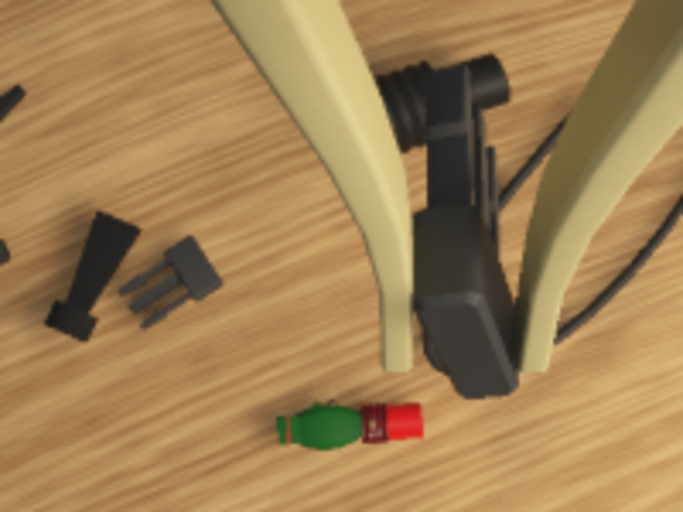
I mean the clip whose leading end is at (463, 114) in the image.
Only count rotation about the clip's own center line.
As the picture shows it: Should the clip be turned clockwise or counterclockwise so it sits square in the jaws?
Clockwise

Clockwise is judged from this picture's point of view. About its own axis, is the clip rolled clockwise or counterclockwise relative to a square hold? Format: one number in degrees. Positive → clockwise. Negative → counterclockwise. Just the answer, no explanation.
-16
